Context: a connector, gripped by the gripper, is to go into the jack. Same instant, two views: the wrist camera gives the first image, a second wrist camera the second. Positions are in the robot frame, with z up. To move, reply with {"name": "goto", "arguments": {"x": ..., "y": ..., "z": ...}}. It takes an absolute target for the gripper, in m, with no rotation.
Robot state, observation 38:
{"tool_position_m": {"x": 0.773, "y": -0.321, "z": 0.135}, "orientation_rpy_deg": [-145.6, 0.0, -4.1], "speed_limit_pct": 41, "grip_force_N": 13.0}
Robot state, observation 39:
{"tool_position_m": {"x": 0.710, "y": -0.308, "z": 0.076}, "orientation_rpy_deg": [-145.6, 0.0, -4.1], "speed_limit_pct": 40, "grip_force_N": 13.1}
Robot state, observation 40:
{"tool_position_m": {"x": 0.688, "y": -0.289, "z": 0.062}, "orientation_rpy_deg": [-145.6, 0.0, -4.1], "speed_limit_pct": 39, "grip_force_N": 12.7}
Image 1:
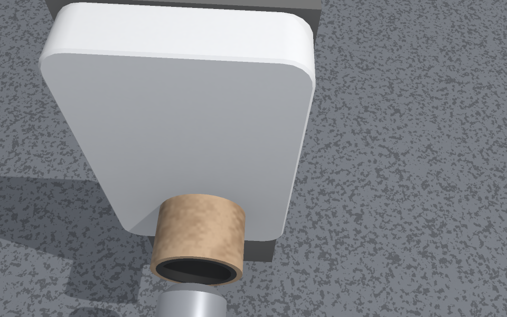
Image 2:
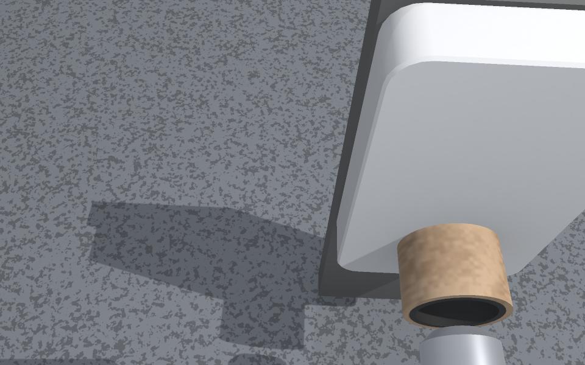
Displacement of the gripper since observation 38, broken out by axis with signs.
{"x": -0.085, "y": 0.032, "z": -0.073}
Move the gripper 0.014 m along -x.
{"name": "goto", "arguments": {"x": 0.674, "y": -0.289, "z": 0.062}}
